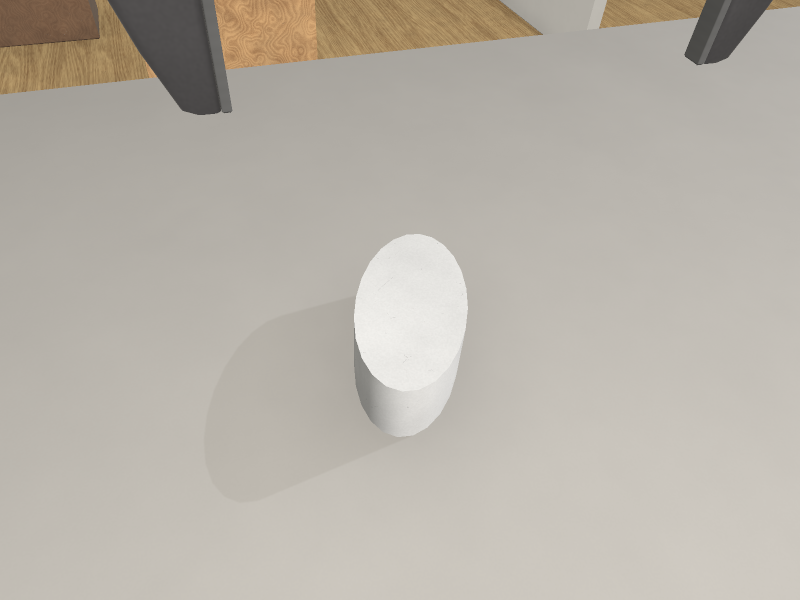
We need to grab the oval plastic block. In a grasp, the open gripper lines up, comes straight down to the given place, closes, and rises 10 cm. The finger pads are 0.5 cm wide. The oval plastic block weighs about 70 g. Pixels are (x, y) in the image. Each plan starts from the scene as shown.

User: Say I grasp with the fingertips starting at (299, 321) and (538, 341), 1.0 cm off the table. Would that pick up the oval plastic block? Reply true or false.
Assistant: true

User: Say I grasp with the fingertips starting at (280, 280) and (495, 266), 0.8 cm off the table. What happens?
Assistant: It slips out as the fingers close.

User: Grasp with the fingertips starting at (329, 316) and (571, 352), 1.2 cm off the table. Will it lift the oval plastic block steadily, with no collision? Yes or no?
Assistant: Yes

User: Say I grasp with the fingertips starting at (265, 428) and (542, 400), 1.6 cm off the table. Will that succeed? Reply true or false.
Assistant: false

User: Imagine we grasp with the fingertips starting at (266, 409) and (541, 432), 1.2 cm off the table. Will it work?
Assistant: No.

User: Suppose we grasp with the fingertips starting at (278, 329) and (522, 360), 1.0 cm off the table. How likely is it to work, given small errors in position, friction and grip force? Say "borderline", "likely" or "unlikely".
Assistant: likely

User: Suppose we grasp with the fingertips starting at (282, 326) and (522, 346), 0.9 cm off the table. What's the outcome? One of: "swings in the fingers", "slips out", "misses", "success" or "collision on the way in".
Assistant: success

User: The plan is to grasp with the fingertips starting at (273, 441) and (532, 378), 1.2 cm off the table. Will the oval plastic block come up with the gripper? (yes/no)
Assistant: no

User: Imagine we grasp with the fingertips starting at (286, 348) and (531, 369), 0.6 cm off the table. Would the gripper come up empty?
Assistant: No.

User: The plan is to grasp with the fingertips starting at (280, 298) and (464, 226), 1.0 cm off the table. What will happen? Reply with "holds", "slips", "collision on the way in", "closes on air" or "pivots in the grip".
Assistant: closes on air

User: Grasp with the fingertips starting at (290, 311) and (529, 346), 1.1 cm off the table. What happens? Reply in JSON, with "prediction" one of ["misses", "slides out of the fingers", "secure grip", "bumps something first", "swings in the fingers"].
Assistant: {"prediction": "secure grip"}
